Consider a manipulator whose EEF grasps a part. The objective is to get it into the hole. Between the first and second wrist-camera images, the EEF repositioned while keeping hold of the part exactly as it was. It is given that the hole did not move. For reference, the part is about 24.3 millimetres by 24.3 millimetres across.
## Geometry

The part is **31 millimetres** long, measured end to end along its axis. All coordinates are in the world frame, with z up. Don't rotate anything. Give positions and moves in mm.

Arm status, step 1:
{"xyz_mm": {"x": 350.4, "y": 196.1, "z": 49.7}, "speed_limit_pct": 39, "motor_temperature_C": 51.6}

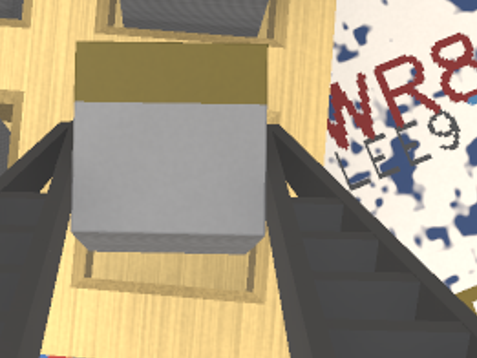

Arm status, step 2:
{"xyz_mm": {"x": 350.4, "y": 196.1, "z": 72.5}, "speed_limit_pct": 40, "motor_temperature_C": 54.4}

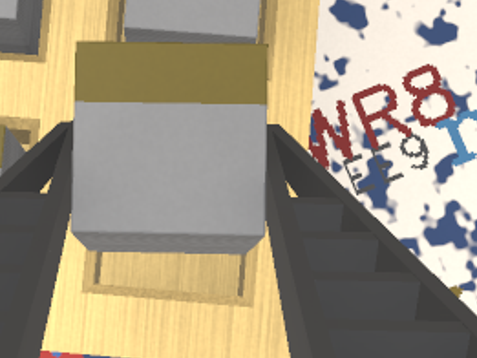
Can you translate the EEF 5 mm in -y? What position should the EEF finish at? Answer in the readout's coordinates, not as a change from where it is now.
{"x": 350.4, "y": 191.1, "z": 72.5}

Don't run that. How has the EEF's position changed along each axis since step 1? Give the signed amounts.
{"x": 0.0, "y": 0.0, "z": 22.8}

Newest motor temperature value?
54.4 C
